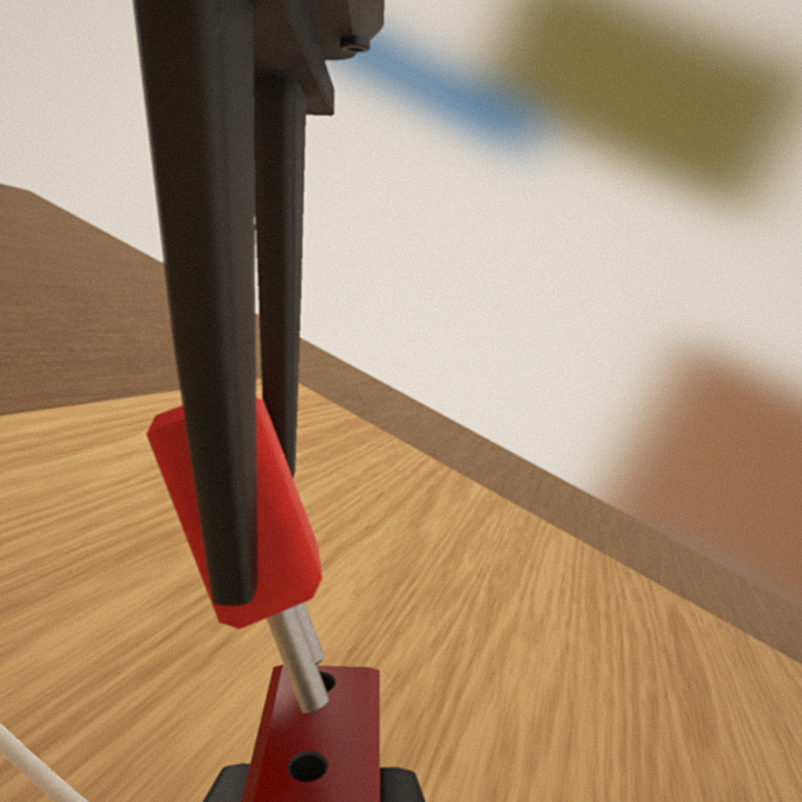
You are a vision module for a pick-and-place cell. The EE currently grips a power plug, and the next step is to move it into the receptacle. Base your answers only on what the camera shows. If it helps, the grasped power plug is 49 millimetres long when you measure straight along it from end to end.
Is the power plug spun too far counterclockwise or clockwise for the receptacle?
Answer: Counterclockwise
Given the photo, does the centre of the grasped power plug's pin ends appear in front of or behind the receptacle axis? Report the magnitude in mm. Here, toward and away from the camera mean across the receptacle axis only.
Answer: 2 mm behind
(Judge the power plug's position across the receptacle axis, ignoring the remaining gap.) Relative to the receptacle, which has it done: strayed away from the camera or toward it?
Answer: away
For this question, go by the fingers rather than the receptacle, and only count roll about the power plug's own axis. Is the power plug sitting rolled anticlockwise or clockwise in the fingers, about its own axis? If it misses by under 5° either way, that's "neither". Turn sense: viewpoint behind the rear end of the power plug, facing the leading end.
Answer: Anticlockwise
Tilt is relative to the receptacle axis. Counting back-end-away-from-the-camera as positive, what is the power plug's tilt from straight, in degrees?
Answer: 16 degrees
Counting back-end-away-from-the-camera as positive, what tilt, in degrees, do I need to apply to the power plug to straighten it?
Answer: -16 degrees
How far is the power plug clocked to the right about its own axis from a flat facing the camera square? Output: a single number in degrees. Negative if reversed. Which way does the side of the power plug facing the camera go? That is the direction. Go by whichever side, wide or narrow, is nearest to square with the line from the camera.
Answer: -7
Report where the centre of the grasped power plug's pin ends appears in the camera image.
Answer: (315, 683)
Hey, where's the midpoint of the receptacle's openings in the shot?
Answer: (313, 720)
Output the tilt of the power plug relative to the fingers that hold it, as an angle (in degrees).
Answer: 26
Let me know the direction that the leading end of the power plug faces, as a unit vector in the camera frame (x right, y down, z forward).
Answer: [0.35, 0.94, 0.03]
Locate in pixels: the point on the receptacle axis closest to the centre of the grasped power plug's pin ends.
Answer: (314, 692)
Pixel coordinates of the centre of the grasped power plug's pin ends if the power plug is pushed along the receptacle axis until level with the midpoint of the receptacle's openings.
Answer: (314, 710)
